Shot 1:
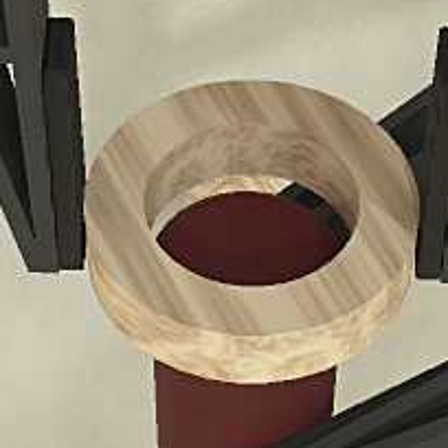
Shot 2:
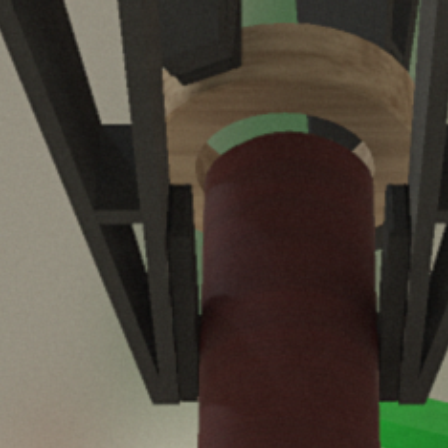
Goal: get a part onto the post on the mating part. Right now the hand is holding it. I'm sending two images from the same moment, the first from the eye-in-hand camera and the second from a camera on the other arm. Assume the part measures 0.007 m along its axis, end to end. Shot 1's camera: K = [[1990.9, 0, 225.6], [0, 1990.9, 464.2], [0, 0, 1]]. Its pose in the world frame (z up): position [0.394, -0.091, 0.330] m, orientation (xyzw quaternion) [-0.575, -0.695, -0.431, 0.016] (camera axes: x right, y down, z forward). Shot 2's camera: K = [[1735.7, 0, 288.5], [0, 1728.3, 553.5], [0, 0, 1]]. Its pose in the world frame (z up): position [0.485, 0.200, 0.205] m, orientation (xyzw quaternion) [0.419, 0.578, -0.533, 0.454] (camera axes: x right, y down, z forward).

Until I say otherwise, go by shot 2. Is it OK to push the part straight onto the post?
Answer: Yes. It's lined up and straight, so guide it straight on.
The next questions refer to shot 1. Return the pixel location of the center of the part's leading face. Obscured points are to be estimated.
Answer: (250, 253)
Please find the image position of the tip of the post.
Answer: (246, 251)
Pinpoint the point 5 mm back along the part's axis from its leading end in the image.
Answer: (251, 215)
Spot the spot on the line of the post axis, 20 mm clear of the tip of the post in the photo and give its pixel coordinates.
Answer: (249, 90)
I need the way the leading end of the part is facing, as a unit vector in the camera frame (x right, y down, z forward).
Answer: [-0.01, 0.55, 0.83]
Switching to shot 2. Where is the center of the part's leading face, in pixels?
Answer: (284, 170)
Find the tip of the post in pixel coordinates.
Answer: (288, 173)
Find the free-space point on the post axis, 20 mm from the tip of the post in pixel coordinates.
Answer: (288, 22)
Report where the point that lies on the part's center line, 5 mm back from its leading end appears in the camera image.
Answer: (284, 131)
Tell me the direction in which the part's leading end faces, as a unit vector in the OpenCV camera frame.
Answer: [0.00, 0.91, -0.42]
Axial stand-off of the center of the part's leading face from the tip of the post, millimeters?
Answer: 0.2 mm
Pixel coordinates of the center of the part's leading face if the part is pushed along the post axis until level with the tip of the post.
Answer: (284, 172)
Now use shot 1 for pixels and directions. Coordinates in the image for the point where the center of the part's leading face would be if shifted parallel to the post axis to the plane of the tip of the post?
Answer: (250, 254)
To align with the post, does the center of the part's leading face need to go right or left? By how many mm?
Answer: left, 0.3 mm
